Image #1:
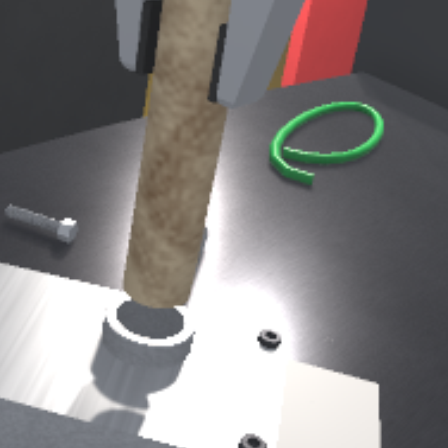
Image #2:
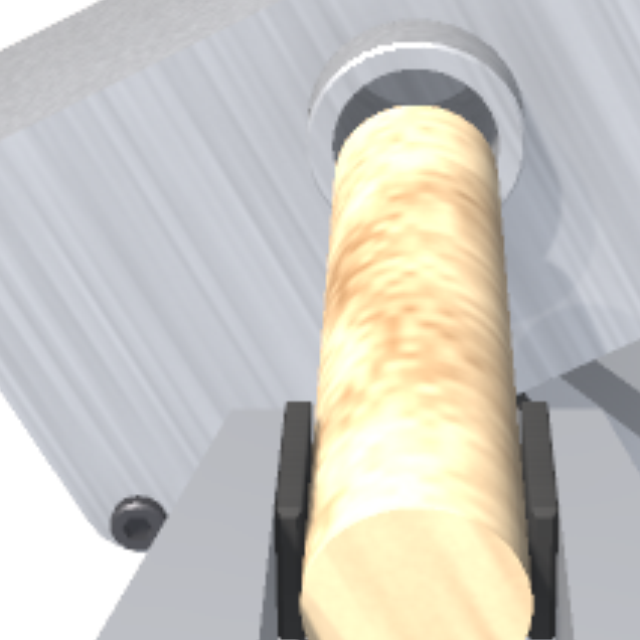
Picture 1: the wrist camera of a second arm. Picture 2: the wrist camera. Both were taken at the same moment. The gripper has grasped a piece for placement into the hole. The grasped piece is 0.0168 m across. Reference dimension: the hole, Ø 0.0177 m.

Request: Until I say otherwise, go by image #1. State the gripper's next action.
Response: It's lined up and straight, so guide it straight in.
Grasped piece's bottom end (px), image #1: [156, 288]
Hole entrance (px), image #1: [150, 317]
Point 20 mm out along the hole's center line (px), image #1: [163, 249]
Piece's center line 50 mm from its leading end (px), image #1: [190, 96]
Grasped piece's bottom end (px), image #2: [416, 180]
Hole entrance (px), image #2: [416, 146]
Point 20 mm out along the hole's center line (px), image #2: [416, 228]
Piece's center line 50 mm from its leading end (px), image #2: [416, 432]
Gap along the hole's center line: 8.8 mm
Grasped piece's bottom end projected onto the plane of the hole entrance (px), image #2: [416, 146]
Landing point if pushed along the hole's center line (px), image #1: [150, 317]
